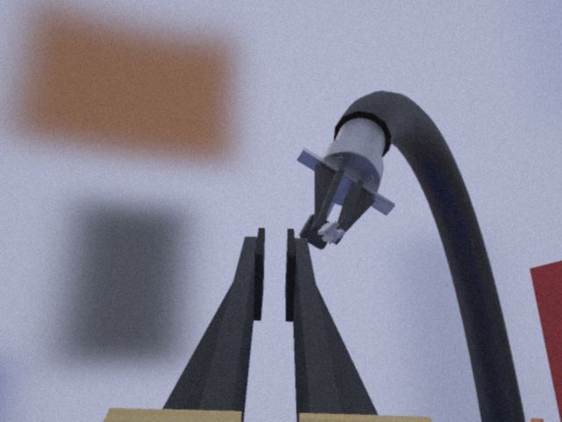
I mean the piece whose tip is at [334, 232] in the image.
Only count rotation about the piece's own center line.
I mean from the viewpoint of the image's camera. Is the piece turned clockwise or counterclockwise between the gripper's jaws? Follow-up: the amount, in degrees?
19° clockwise

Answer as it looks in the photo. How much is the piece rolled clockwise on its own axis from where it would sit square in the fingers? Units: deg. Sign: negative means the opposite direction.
19

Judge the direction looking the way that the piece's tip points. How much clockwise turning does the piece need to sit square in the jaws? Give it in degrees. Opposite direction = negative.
19
